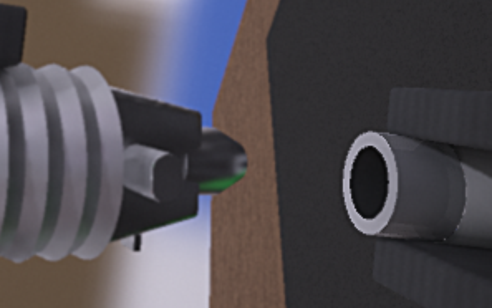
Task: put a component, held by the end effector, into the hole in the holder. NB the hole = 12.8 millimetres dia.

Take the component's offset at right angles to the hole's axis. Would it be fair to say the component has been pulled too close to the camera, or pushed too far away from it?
pulled

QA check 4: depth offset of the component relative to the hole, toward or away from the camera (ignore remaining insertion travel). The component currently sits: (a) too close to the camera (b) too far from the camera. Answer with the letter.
a

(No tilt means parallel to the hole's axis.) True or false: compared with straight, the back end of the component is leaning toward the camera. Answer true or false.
true

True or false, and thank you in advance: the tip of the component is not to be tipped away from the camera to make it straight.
True

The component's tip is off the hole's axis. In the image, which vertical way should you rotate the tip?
Down

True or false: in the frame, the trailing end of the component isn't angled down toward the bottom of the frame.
False

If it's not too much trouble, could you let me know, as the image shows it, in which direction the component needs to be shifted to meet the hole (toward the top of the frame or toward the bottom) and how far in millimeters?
Toward the bottom of the frame, 1.0 mm

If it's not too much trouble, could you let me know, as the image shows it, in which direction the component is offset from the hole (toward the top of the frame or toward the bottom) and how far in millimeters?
Toward the top of the frame, 1.0 mm
